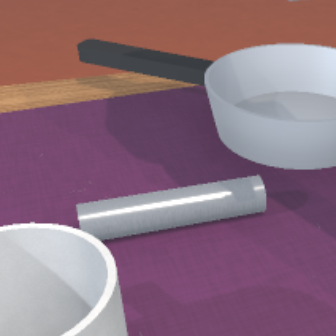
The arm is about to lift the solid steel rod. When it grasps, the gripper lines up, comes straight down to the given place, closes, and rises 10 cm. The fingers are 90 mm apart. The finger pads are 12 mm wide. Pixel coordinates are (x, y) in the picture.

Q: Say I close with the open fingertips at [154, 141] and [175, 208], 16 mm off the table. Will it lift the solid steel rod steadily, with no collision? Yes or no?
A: No
